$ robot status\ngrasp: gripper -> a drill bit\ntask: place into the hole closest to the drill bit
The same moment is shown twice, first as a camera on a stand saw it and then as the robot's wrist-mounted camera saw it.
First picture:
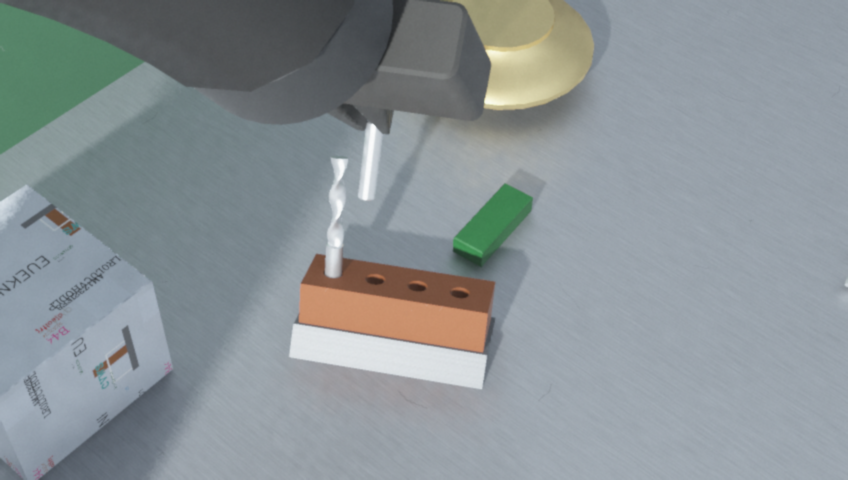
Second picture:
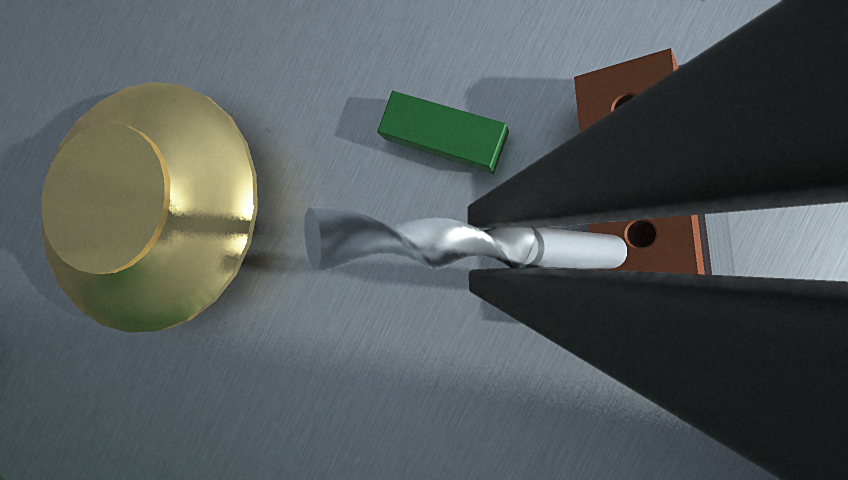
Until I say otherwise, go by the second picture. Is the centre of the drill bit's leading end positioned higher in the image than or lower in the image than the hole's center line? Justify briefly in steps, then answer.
Leading end at (612, 251), hole at (640, 234)
Gap along the axis ≈ 41.5 mm
Pushed straight in, it lands at (645, 255)
Its miss has a component of 21.1 px down in the image
Scale that way ≈ 3.28 px/mm
Offset = 21.1 / 3.28 = 6.4 mm
Answer: lower
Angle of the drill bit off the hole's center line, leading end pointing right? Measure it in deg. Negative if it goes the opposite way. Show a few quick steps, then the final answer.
Leading end at (612, 251)
50 mm back along its center line: (472, 245)
If it were straight, that would be at (529, 242)
The difference has a component of 59.7 px left
At about 5.9 px/mm, that's 59.7 / 5.9 = 10.1 mm
Its back end leans asin(10.1 / 50) = 12° that way, so its leading end points right
Answer: 12
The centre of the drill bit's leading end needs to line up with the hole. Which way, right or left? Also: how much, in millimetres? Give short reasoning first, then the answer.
Leading end at (612, 251), hole at (640, 234)
Gap along the axis ≈ 41.5 mm
Pushed straight in, it lands at (645, 255)
Its miss has a component of 4.2 px right
Scale that way ≈ 3.55 px/mm
Offset = 4.2 / 3.55 = 1.2 mm
Answer: left, 1.2 mm
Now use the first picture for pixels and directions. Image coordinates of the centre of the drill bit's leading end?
(366, 198)
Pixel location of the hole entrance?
(375, 279)
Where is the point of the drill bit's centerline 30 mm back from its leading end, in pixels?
(374, 133)
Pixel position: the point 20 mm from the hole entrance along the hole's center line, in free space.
(377, 242)
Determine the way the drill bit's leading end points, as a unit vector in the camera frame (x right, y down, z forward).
[-0.13, 0.95, 0.30]
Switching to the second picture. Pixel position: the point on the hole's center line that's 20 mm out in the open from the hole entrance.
(626, 230)
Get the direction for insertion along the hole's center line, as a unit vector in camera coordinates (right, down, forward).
[0.56, 0.05, 0.82]
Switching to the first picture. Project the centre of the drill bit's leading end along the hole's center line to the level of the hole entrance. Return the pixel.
(361, 278)
